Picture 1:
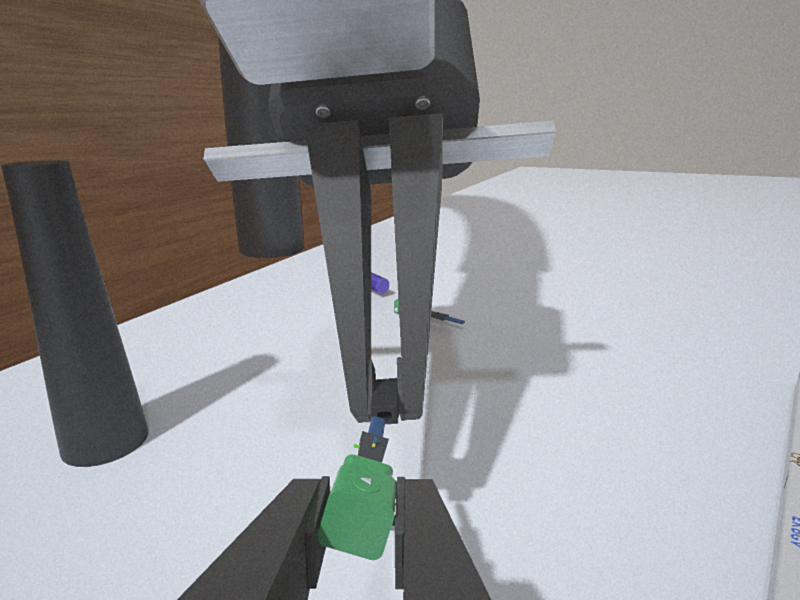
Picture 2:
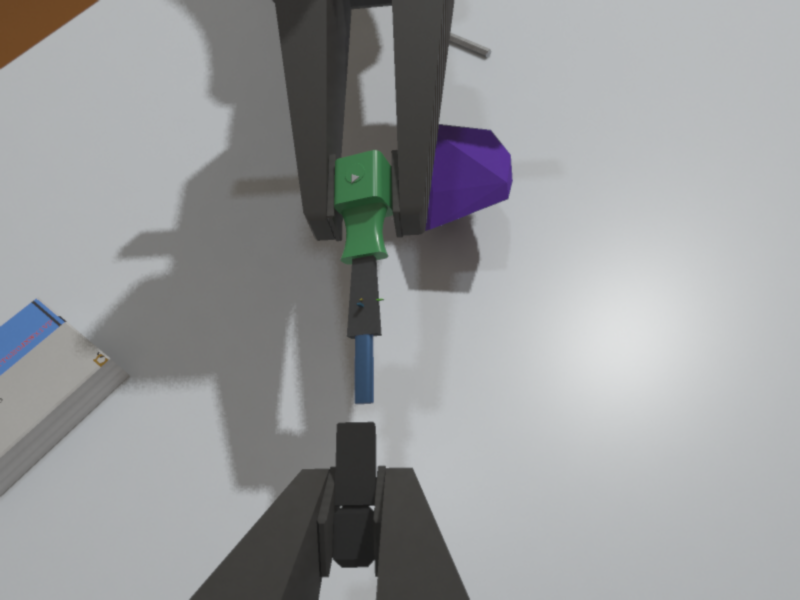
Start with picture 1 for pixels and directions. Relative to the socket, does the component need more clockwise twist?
No.
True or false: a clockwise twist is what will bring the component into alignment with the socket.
False
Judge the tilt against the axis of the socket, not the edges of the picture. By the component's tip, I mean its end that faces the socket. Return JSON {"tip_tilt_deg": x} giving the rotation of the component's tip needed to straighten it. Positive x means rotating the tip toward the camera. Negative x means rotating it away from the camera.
{"tip_tilt_deg": 5}
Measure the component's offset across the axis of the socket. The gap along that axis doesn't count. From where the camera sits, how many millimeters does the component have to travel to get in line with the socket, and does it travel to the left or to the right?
1.4 mm, to the right
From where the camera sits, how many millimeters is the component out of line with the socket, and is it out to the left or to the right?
1.4 mm, to the left
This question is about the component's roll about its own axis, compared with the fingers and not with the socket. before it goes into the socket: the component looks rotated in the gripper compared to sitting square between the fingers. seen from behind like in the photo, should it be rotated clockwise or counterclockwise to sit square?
counterclockwise
